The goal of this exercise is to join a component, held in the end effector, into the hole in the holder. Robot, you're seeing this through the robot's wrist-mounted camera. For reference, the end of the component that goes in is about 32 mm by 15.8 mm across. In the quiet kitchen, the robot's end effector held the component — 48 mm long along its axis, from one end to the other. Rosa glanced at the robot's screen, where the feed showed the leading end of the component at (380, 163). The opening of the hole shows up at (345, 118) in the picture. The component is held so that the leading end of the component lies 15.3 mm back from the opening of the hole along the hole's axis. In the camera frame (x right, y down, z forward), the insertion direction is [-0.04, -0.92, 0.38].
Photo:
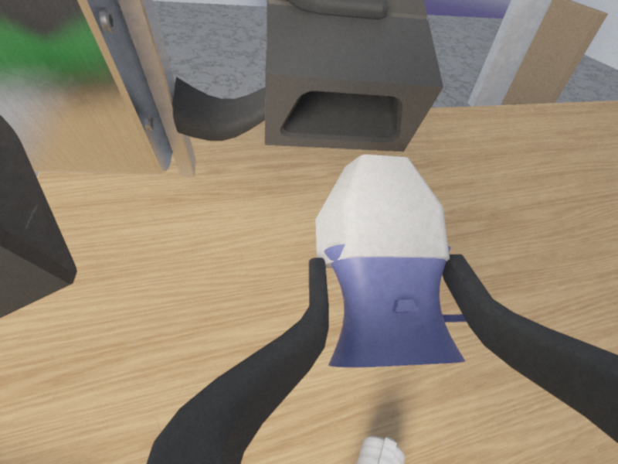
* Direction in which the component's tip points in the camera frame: [-0.03, -0.96, 0.26]
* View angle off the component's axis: 65 deg
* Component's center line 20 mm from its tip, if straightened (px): (389, 235)
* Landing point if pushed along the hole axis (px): (374, 115)

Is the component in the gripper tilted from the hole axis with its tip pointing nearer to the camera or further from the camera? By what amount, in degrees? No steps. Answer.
7 deg nearer

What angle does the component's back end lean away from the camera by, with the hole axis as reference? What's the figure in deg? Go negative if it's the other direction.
7

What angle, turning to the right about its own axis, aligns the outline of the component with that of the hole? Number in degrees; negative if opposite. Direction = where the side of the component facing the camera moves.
-3

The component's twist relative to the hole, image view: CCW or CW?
CW
